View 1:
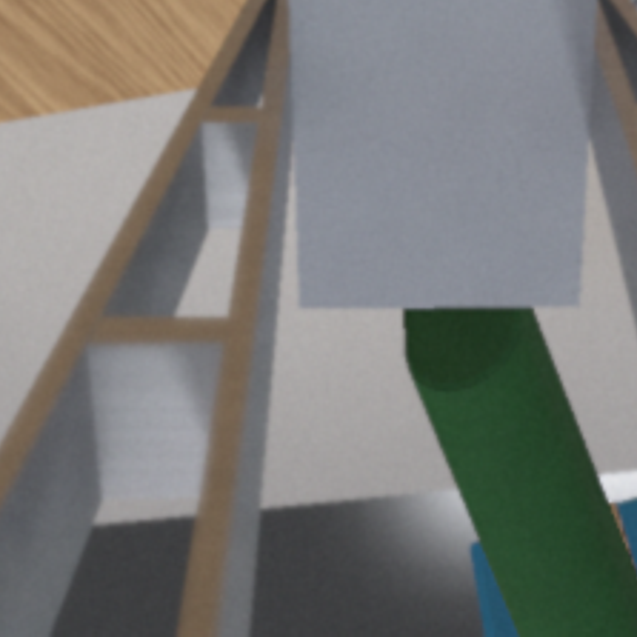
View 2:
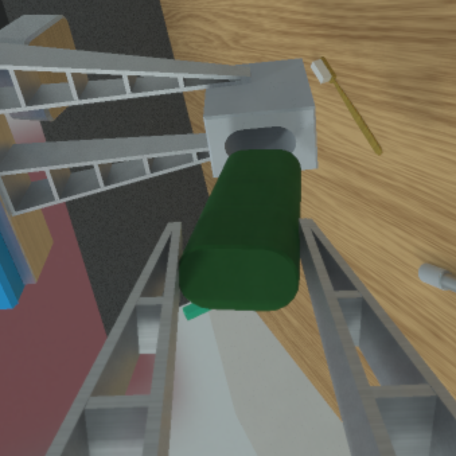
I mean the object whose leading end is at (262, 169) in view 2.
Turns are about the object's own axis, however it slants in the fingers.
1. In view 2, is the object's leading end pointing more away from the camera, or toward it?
Away
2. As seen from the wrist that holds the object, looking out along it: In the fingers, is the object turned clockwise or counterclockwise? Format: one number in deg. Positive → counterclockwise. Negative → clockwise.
3
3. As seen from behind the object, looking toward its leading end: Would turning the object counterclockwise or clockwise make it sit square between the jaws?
Clockwise
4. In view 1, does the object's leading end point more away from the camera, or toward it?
Toward
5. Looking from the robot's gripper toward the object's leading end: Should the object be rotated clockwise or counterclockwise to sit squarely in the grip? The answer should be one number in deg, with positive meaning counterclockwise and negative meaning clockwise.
-3
